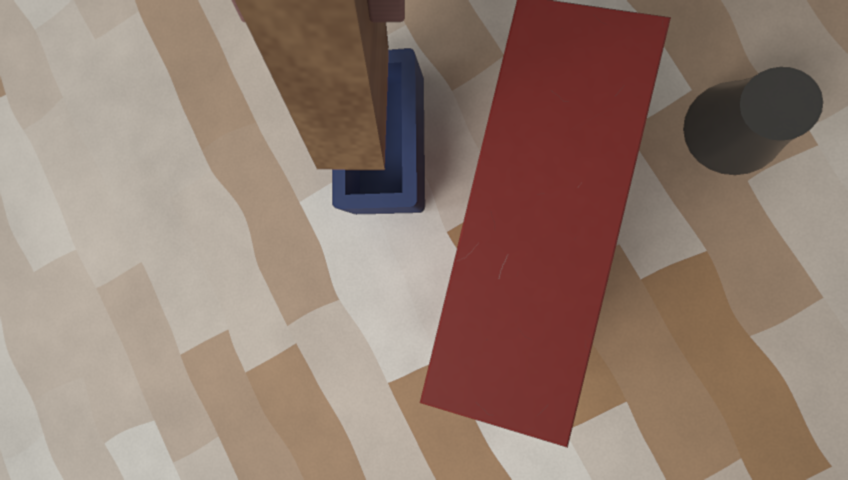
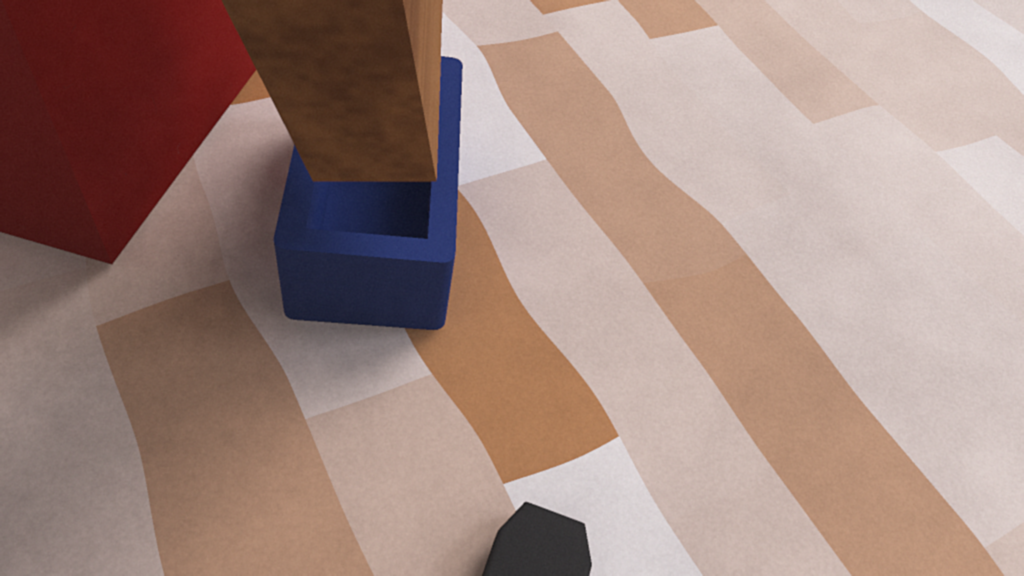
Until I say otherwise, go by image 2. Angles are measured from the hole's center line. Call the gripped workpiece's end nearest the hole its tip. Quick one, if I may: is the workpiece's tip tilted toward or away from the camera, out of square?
Away
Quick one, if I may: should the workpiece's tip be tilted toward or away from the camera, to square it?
Toward
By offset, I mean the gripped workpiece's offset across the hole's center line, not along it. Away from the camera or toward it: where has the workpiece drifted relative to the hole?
Toward it
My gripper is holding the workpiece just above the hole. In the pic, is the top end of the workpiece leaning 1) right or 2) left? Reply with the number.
2
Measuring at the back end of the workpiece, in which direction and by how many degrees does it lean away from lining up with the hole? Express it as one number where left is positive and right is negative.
+10°
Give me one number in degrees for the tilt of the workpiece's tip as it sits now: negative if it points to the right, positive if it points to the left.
-10°
